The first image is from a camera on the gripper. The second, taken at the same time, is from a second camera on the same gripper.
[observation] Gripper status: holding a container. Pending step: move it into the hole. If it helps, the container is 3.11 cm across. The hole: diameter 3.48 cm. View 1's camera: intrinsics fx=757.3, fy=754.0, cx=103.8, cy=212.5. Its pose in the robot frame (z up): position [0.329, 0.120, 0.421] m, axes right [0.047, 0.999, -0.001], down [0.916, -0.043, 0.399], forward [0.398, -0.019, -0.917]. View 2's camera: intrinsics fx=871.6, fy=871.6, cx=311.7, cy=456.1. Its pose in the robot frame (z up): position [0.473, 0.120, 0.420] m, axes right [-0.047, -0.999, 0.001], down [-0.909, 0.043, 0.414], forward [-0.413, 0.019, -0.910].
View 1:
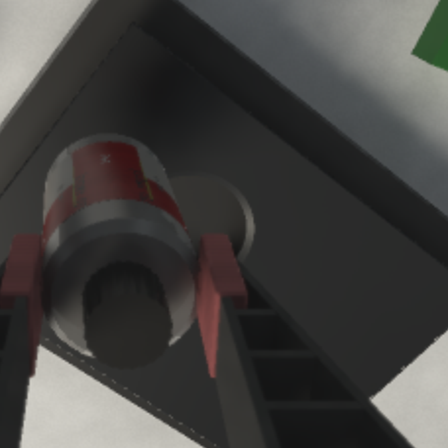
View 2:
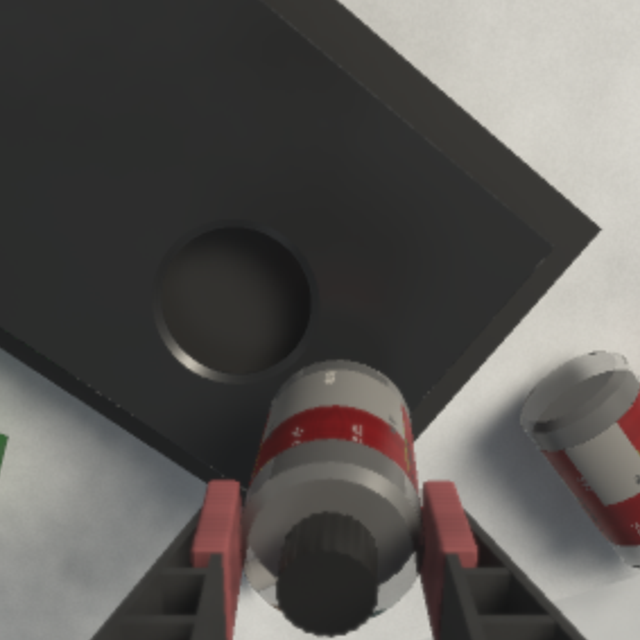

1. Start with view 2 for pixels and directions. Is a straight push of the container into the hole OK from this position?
Not yet. Swing the container's back end 3 degrees to the right, pivoting on its leading end. Shift the container 25 mm to the left and 19 mm nearer to the camera. Then guide it straight in.
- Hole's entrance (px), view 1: (187,233)
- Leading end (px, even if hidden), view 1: (106,189)
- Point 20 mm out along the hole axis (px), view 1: (194,265)
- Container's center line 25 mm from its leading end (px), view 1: (112,230)
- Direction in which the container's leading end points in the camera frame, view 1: [-0.06, -0.40, 0.92]
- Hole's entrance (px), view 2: (235,304)
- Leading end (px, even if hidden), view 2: (339,424)
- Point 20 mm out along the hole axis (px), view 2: (228,329)
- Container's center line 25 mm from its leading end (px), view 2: (335,473)
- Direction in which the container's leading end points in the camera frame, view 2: [0.06, -0.41, 0.91]
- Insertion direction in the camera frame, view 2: [0.00, -0.41, 0.91]
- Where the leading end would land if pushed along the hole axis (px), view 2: (336,393)
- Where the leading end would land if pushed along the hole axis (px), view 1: (106,163)
